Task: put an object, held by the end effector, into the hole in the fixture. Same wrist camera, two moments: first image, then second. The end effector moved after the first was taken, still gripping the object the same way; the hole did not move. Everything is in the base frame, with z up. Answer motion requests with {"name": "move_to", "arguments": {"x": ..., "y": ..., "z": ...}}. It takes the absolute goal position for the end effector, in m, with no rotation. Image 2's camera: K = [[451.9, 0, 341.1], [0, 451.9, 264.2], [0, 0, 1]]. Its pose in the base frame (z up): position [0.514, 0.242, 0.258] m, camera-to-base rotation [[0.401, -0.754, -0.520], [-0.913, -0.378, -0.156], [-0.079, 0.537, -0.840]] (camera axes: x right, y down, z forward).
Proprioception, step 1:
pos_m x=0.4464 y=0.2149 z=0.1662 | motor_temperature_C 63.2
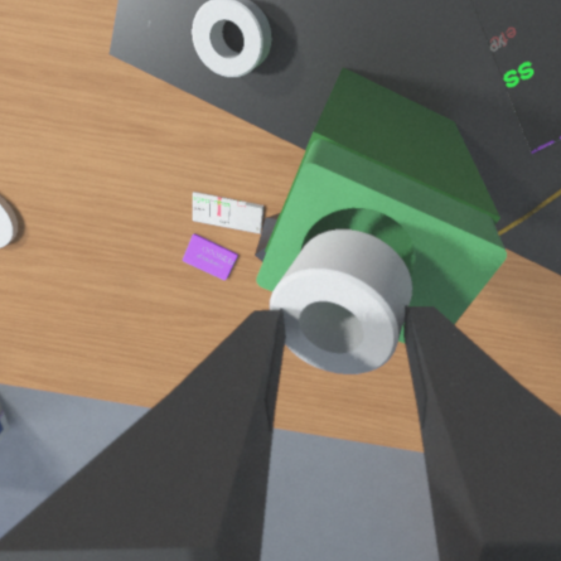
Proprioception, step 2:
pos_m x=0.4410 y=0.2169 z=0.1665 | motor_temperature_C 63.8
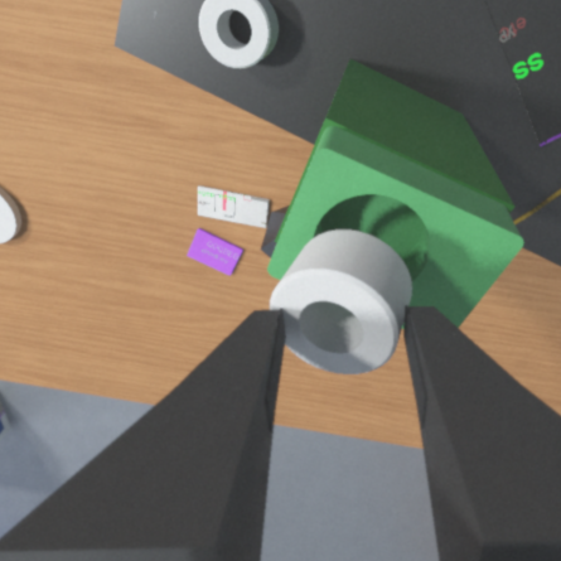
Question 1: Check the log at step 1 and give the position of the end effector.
x=0.4464 y=0.2149 z=0.1662
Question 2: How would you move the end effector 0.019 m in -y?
{"name": "move_to", "arguments": {"x": 0.4410, "y": 0.1979, "z": 0.1665}}
